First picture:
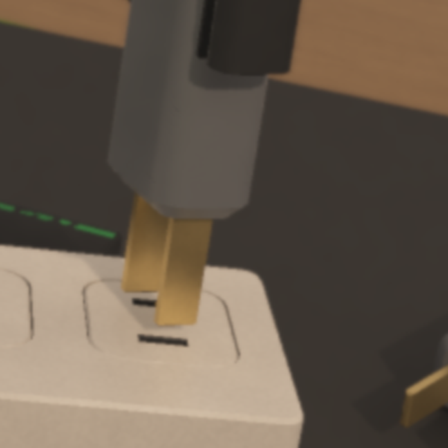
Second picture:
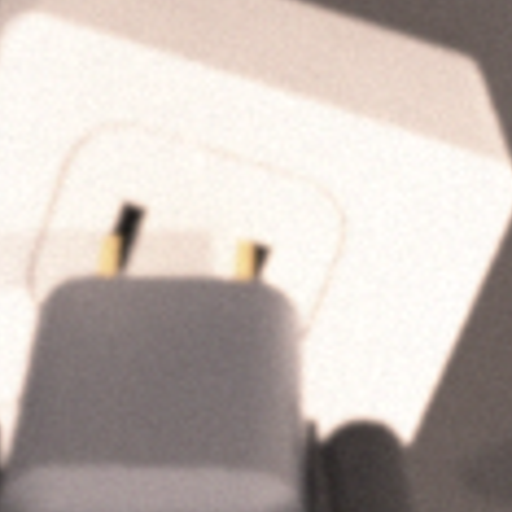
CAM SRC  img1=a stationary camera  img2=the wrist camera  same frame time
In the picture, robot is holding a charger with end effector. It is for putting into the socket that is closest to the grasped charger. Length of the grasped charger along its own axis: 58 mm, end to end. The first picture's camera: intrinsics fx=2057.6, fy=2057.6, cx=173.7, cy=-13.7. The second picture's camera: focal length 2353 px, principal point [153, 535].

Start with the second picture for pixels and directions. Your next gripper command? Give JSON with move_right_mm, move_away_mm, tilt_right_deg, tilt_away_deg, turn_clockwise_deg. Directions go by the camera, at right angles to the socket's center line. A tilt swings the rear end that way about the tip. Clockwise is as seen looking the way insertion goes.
{"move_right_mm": 0.9, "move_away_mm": -0.2, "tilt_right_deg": 3, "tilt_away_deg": 1, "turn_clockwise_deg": 19}
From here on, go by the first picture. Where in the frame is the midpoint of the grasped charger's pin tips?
[157, 307]
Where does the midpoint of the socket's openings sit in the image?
[159, 321]
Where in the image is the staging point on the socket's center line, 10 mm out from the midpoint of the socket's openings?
[169, 260]
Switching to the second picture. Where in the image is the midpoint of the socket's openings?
[185, 256]
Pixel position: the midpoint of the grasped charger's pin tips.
[176, 267]
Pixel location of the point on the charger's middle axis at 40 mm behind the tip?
[158, 464]
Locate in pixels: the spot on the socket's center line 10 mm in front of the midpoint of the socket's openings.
[187, 301]
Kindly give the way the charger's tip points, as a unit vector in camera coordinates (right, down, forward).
[0.05, -0.50, 0.86]
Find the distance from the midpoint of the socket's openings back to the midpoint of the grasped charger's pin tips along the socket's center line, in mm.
1.9 mm
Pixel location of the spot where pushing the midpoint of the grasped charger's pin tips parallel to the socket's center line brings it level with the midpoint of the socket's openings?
[176, 259]
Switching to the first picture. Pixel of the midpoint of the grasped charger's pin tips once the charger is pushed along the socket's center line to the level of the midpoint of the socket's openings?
[155, 319]
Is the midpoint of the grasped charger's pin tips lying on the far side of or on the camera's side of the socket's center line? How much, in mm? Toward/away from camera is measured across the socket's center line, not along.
Far side, 0.7 mm
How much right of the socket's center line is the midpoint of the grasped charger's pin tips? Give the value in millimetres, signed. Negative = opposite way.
-0.6
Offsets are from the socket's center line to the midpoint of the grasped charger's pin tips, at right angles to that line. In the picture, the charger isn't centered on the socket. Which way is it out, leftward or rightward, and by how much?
Leftward, 0.6 mm
